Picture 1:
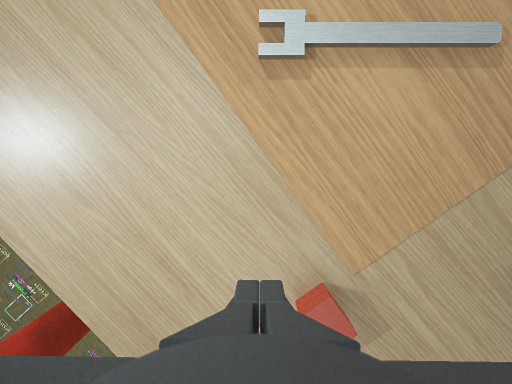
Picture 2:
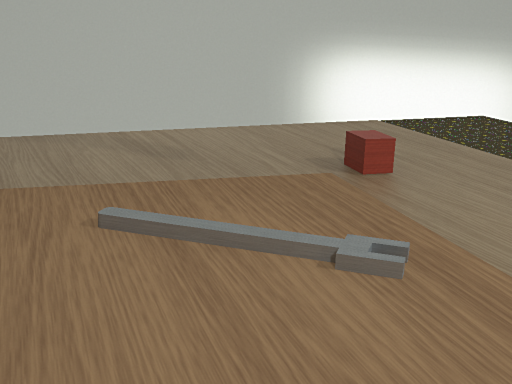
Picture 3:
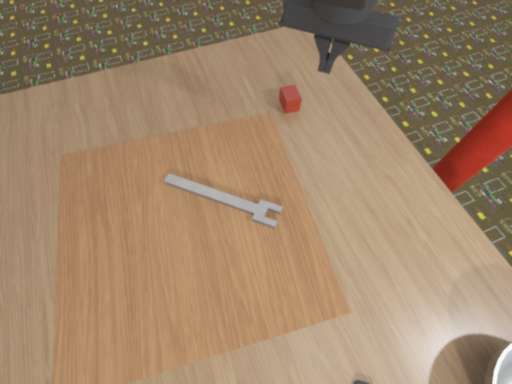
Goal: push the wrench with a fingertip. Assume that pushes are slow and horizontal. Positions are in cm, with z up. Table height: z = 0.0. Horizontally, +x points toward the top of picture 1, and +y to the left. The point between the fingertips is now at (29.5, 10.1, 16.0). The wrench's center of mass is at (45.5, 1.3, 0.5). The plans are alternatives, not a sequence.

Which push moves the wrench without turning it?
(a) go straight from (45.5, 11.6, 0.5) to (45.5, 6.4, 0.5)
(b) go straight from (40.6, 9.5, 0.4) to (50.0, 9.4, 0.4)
(a)

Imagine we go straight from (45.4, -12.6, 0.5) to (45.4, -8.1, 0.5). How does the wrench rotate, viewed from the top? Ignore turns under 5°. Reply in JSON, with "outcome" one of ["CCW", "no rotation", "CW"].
{"outcome": "no rotation"}

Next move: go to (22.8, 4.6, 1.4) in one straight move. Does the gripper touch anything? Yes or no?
Yes
